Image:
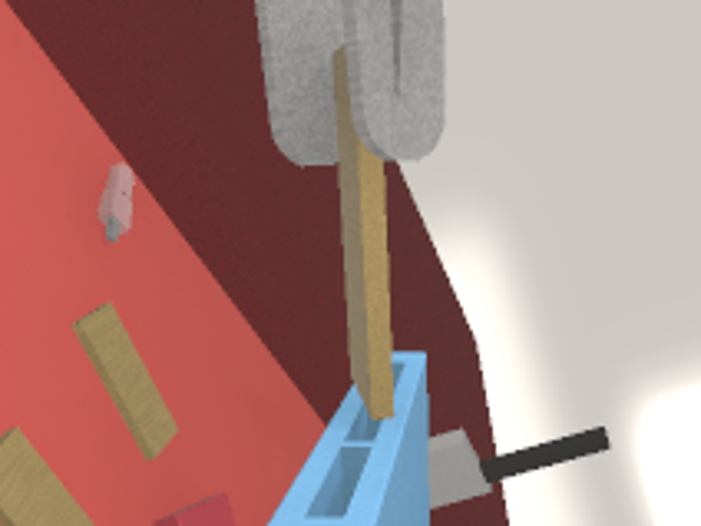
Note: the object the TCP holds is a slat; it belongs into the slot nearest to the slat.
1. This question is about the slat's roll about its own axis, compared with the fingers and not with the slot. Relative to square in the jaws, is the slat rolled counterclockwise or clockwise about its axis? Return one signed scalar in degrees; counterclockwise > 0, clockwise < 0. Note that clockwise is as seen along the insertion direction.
-23
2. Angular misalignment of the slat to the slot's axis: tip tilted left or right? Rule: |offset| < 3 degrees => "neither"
neither
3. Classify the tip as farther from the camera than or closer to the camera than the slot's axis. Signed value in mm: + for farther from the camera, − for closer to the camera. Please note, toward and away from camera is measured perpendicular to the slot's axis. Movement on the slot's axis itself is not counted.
5.1
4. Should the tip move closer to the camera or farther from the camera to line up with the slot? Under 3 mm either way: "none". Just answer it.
Closer
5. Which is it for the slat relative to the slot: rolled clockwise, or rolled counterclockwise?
Counterclockwise
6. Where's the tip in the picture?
(371, 396)
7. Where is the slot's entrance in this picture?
(370, 416)
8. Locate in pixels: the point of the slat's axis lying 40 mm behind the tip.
(358, 159)
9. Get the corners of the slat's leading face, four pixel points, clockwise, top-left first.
(350, 378), (370, 376), (394, 418), (371, 421)
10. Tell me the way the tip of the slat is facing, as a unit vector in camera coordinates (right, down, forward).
[0.01, 0.95, 0.31]
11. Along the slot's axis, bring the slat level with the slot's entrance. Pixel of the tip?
(371, 408)
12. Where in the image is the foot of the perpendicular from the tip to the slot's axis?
(369, 404)
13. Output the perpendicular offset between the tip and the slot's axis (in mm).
5.1 mm
